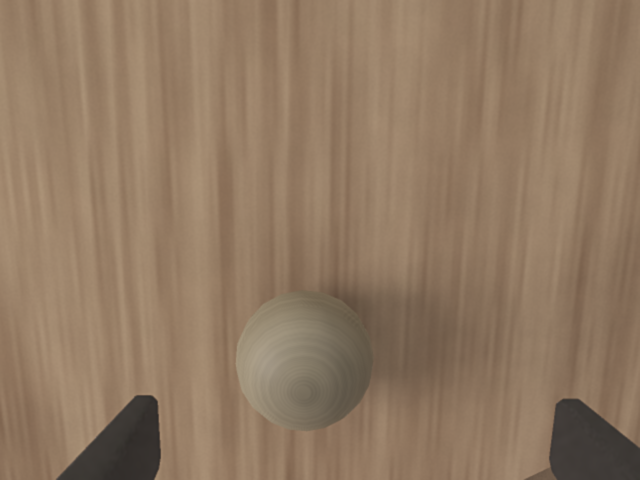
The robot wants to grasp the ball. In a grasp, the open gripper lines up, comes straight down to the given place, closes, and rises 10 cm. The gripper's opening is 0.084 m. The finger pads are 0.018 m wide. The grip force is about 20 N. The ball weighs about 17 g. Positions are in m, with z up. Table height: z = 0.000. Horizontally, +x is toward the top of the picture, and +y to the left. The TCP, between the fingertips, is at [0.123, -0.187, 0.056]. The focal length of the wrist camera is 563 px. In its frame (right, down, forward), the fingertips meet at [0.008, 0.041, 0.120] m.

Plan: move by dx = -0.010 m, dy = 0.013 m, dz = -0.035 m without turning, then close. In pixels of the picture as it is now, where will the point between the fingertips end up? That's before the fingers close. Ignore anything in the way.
[302, 393]

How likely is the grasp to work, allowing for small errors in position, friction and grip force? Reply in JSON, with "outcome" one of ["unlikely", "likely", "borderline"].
{"outcome": "likely"}

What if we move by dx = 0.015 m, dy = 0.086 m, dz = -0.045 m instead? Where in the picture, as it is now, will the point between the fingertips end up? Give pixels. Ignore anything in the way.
[43, 294]

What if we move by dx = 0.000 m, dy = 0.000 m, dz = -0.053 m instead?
[342, 333]

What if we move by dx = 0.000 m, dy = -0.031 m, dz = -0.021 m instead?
[474, 382]
